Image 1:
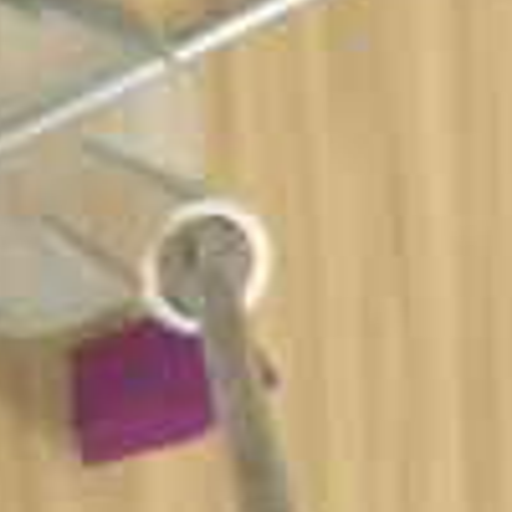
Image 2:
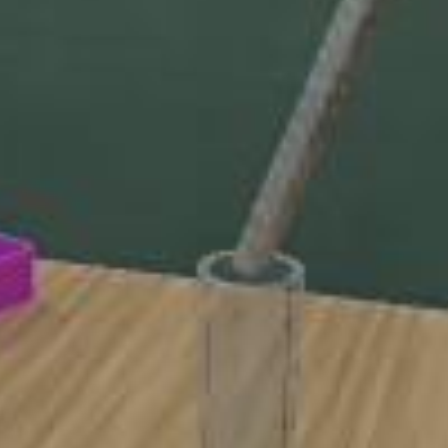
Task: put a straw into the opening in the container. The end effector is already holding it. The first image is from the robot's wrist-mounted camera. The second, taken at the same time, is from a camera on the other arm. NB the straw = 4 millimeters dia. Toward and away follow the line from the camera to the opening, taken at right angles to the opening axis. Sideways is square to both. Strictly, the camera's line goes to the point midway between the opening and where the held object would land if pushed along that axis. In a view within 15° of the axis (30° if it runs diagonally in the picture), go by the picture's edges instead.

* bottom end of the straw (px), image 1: (207, 251)
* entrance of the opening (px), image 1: (206, 266)
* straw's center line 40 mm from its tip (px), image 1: (254, 456)
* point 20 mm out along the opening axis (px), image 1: (307, 329)
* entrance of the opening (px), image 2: (250, 268)
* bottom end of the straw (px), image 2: (248, 267)
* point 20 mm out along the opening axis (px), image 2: (256, 96)
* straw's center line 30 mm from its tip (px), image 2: (355, 19)
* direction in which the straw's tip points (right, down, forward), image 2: [-0.36, 0.88, 0.31]
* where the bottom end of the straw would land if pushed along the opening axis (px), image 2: (247, 274)
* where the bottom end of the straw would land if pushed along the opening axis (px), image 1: (203, 249)

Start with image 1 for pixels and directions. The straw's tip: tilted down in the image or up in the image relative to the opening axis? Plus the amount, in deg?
up, 16 degrees

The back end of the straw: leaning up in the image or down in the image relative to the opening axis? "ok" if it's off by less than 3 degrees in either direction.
down

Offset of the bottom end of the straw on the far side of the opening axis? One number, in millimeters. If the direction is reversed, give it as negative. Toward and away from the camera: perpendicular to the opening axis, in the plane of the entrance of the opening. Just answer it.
-1.1

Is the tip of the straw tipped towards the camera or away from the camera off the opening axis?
away

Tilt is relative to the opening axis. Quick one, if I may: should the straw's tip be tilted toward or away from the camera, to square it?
Toward
